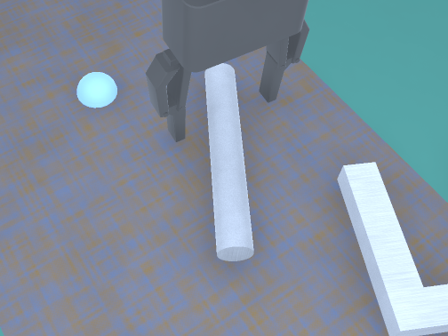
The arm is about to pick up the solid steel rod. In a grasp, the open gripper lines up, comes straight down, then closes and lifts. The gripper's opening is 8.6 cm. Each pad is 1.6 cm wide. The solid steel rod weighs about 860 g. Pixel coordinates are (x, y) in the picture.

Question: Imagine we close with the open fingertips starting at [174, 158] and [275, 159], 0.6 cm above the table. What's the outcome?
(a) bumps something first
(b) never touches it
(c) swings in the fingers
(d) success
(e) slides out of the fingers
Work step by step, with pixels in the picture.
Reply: Way in: clear.
The fingers overlap it by 2.2 cm from their tips.
Width at the pads: 2.8 cm
Once gripped, the pads press on it head-on.
Weight: about 860 g
Center of mass: [226, 153], 0.1 cm horizontally from the middle of where it's gripped
The pads can hold that.
Answer: d
